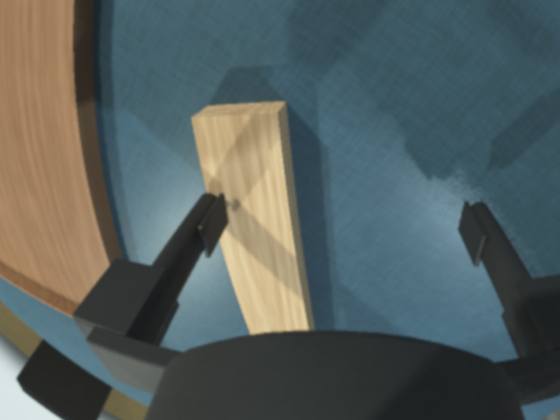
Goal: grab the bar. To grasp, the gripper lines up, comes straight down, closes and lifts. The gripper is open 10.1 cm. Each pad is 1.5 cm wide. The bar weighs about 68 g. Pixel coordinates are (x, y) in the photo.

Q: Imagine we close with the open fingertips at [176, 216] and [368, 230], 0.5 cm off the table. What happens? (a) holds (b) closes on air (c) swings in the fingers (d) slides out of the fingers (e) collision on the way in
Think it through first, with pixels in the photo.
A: Way in: clear.
The fingers overlap it by 1.3 cm from their tips.
Width at the pads: 3.6 cm
Once gripped, the pads press on it head-on.
Weight: about 68 g
Center of mass: [267, 267], 2.4 cm horizontally from the middle of where it's gripped
The pads can hold that.
Answer: a
